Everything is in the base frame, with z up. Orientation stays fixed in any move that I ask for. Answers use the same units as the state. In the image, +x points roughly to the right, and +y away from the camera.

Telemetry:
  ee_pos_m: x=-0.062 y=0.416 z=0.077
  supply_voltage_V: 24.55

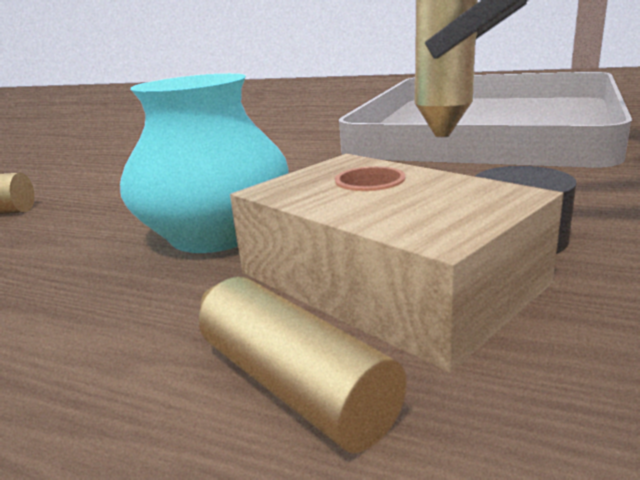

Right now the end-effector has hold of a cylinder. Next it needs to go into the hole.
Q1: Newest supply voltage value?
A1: 24.55 V
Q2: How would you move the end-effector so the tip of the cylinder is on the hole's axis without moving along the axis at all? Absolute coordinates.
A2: x=-0.094 y=0.392 z=0.077
